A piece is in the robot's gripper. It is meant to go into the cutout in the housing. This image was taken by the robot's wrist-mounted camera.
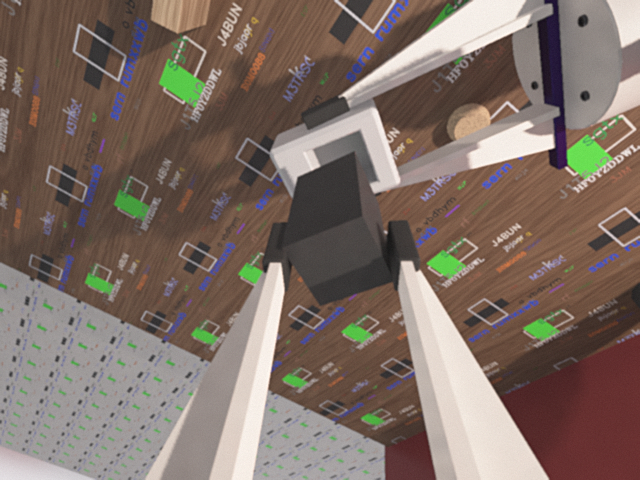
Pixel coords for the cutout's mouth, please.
(342, 167)
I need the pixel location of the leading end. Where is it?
(338, 190)
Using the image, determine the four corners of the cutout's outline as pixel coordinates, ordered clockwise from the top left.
(305, 152), (359, 130), (378, 181), (327, 200)
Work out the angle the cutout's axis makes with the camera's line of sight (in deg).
22°
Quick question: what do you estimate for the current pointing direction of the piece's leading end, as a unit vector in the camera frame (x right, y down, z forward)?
[0.04, -0.56, 0.83]
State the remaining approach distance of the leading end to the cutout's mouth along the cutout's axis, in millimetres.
24.8 mm
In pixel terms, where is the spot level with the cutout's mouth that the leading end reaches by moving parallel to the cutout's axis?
(338, 168)
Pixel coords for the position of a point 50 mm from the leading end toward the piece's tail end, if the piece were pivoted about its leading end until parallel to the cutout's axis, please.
(339, 255)
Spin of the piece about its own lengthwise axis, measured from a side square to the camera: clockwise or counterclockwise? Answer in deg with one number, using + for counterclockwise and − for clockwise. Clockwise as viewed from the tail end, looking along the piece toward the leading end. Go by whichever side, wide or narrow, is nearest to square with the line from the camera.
24
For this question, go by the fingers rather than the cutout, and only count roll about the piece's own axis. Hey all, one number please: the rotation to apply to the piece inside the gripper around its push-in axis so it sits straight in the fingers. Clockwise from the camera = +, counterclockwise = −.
24°
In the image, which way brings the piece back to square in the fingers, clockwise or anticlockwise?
clockwise
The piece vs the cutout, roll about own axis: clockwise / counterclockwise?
counterclockwise
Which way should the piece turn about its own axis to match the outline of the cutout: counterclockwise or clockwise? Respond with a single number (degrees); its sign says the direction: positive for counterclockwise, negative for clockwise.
-3
